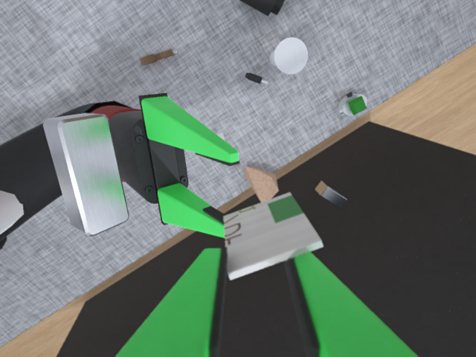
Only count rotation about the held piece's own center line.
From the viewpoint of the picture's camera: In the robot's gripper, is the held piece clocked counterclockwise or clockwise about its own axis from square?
counterclockwise
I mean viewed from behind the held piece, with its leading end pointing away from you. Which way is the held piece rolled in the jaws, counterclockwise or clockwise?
counterclockwise
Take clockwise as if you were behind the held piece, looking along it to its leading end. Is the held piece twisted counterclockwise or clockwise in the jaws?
counterclockwise
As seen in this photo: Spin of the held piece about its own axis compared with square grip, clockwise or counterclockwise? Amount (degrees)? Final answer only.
counterclockwise, 19°
